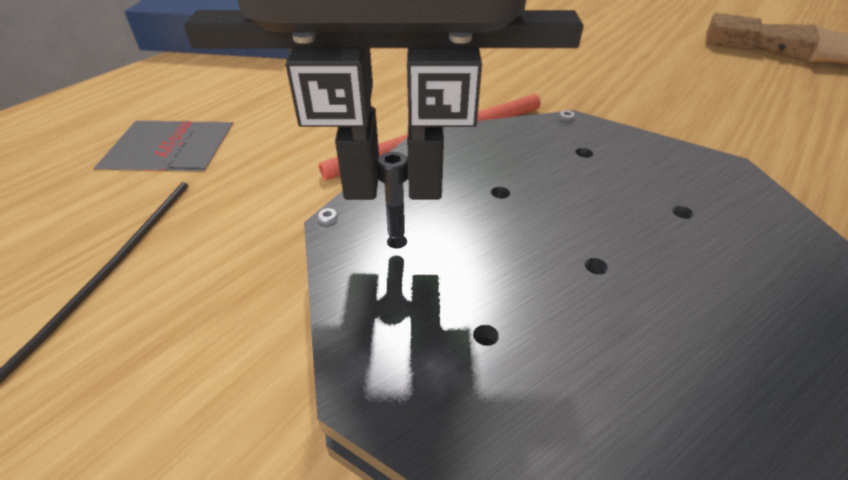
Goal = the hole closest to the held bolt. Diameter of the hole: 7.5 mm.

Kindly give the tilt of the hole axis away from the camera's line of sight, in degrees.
46.0 degrees
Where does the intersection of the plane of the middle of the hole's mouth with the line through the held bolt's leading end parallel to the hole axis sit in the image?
(397, 248)
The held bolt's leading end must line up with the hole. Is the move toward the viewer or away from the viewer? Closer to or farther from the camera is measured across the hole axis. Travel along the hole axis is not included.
Away
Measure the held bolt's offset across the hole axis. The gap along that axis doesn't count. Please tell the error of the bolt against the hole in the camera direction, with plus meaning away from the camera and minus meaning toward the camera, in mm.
-3 mm
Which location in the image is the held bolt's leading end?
(396, 233)
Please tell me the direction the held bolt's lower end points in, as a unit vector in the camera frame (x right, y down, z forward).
[0.00, 0.75, 0.66]
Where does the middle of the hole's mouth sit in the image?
(397, 241)
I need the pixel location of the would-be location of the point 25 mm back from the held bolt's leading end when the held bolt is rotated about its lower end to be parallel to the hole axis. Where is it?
(392, 170)
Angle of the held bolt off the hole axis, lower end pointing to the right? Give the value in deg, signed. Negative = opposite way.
-0.1
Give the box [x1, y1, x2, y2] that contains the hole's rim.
[386, 234, 408, 249]
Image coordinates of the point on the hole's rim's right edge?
(408, 241)
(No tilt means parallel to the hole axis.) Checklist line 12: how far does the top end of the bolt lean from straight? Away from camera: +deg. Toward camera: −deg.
2.5°
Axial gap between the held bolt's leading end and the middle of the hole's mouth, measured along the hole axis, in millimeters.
7 mm
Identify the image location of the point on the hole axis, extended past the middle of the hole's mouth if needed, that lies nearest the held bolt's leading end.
(396, 226)
